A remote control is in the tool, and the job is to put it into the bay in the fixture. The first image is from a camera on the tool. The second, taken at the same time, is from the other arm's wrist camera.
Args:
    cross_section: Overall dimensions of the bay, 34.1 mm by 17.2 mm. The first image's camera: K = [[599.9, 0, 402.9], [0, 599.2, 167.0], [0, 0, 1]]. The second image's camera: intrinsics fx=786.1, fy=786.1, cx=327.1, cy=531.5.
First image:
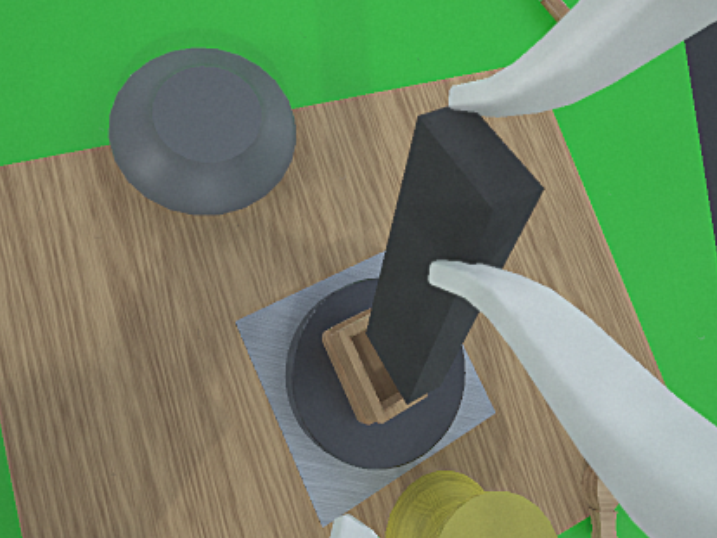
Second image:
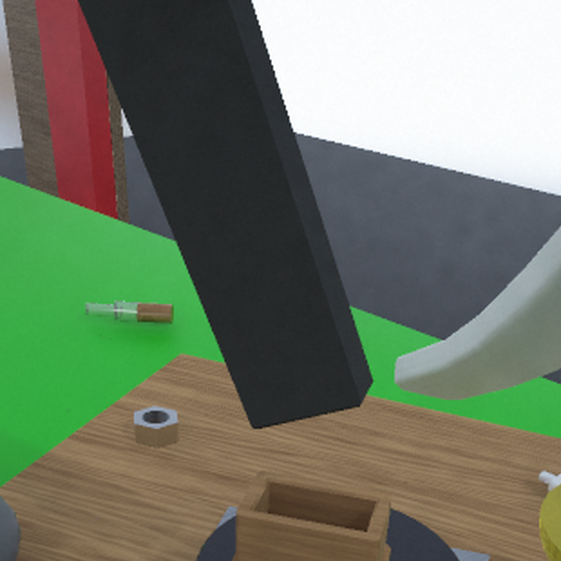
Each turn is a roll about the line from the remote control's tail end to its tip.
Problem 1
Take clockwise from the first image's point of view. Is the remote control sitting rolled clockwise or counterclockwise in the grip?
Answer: Counterclockwise
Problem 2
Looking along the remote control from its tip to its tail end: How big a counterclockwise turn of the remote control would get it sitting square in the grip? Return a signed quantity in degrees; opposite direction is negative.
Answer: +32
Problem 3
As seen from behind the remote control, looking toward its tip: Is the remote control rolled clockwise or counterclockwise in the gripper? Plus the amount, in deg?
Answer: Counterclockwise, 32°
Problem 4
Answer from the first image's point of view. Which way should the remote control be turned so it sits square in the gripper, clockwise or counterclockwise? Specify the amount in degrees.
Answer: Clockwise, 32°
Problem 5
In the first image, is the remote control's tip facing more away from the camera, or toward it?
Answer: Away
